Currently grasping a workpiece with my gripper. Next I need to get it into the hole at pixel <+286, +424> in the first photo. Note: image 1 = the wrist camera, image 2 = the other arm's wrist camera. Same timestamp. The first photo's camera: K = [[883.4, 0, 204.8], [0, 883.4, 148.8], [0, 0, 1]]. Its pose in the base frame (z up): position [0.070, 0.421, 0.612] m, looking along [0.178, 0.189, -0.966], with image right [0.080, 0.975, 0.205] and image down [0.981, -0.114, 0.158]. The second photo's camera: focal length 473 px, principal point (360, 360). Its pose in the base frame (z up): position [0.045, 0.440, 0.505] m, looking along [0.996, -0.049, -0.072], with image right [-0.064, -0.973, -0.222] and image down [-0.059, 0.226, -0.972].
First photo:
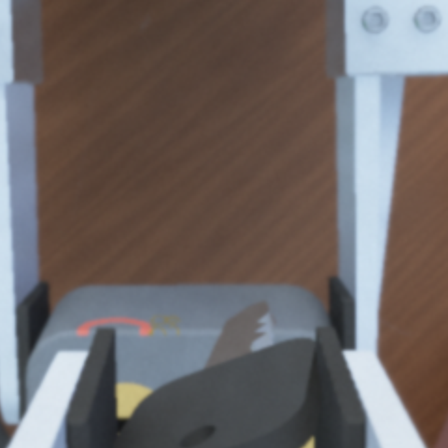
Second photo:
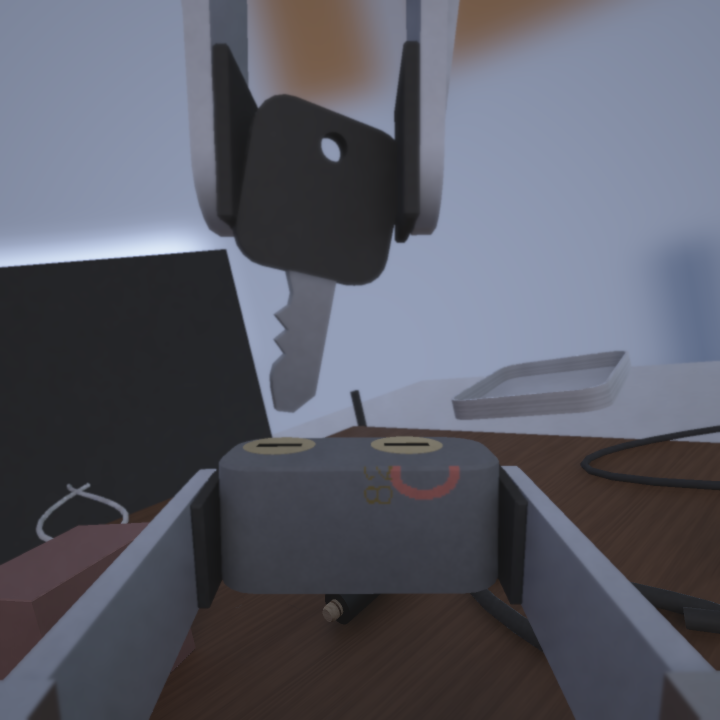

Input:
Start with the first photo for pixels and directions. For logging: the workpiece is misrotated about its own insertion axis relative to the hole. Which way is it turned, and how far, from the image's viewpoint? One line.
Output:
counterclockwise 24 degrees

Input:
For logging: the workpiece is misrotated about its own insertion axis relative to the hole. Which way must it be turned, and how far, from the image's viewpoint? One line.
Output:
clockwise 24 degrees

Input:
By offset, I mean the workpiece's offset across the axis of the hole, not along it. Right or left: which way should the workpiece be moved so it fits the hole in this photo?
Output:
right

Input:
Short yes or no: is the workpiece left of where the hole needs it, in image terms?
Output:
Yes

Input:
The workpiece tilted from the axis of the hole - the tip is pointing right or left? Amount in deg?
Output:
right, 11°

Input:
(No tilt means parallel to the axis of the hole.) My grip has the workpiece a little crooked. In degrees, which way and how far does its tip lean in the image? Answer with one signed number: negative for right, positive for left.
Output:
-11°

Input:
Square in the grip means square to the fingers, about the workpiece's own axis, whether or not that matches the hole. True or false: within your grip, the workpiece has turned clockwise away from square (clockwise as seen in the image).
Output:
False

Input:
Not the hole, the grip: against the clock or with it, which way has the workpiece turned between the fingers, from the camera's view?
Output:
against

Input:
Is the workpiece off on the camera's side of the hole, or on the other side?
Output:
the camera's side

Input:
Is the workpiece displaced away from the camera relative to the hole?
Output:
No

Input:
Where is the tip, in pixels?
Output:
(259, 309)

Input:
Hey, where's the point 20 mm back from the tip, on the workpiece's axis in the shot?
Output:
(235, 369)

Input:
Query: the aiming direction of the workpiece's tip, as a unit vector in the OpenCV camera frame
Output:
[0.20, -0.19, 0.96]

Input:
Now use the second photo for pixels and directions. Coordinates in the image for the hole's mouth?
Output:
(279, 445)

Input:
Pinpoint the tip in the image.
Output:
(283, 410)

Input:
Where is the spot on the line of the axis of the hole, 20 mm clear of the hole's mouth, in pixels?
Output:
(277, 345)

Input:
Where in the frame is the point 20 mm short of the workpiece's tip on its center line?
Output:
(307, 278)

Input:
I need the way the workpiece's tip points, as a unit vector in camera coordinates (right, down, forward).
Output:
[-0.19, 0.98, 0.05]

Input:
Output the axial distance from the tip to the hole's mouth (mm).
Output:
10.9 mm

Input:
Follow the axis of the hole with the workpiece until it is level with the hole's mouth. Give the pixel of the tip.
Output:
(284, 482)

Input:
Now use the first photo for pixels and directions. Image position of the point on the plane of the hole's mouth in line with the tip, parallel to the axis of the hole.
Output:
(255, 284)

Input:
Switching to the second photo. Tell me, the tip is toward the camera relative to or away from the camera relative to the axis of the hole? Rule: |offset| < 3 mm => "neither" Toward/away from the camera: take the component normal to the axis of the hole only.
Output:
toward

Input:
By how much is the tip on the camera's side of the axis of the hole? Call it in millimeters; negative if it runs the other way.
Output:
+23.8
